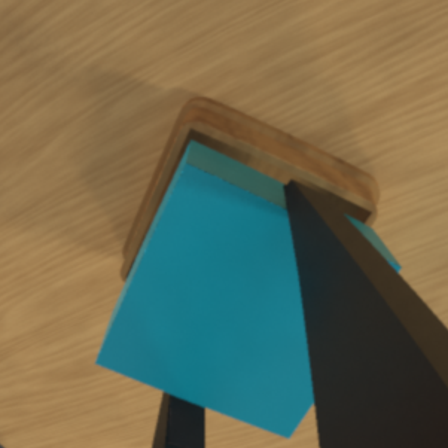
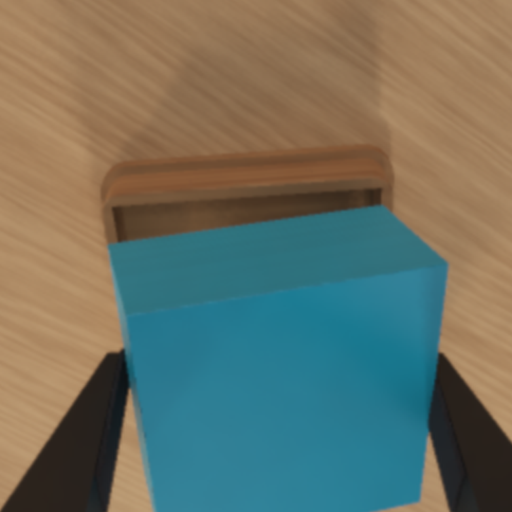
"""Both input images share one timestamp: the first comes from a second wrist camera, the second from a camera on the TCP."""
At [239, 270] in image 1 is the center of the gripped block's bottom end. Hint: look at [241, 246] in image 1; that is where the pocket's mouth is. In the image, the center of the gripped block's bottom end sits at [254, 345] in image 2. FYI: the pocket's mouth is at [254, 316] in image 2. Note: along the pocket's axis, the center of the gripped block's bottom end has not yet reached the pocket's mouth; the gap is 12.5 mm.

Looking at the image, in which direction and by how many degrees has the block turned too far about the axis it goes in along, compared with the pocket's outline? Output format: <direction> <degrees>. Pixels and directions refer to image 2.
clockwise 2
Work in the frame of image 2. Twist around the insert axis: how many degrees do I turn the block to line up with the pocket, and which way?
2°, counterclockwise
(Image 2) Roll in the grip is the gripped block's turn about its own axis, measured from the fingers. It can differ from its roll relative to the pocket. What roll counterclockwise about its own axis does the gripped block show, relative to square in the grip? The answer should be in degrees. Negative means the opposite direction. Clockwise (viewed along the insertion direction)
3
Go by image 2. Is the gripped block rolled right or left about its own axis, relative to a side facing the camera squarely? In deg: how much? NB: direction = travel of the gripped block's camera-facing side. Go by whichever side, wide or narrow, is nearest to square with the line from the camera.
Right, 21 degrees
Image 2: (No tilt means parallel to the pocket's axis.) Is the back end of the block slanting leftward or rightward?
It slants rightward.
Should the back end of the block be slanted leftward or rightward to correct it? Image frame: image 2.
It should be slanted leftward.
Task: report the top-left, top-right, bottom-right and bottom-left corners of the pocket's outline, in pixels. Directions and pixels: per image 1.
[190, 127], [372, 212], [282, 341], [125, 277]
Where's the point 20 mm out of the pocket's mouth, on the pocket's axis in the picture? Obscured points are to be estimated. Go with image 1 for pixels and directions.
[236, 285]
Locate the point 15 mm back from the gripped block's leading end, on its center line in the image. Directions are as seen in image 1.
[241, 292]
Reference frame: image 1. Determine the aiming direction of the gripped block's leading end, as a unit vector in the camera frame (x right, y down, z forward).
[-0.01, -0.44, 0.90]
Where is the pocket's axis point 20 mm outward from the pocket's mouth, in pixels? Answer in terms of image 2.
[255, 362]
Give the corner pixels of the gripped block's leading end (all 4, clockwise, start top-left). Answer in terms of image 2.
[106, 244], [382, 204], [369, 423], [143, 468]
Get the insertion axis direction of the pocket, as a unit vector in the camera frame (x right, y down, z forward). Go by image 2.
[0.00, -0.57, 0.82]
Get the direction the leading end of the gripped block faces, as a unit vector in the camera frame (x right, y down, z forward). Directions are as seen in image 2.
[-0.25, -0.55, 0.80]
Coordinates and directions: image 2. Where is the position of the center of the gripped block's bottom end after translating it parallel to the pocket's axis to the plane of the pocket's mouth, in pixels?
[254, 317]
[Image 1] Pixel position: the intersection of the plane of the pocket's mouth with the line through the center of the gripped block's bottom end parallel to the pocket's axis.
[242, 246]
